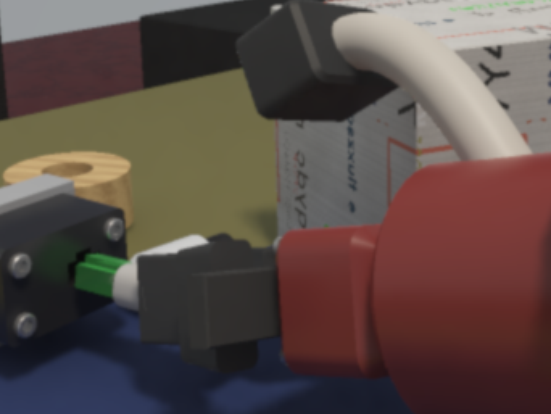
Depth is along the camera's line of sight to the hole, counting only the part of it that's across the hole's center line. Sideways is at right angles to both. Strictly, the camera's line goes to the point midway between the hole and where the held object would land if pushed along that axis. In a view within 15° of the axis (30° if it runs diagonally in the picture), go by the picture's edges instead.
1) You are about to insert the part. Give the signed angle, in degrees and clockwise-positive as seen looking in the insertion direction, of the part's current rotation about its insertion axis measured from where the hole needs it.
+14°
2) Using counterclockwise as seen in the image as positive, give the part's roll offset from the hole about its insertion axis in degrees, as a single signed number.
-14
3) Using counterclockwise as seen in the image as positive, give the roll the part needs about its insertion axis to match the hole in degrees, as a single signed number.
14
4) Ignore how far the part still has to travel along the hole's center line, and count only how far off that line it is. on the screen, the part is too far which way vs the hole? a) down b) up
a
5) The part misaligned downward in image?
Yes
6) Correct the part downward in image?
No
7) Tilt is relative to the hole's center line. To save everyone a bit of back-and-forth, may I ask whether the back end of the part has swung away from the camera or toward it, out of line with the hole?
Away
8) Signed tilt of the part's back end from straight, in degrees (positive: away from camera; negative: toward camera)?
+4°
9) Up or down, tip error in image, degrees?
Down 3°
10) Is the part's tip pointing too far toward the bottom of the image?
Yes
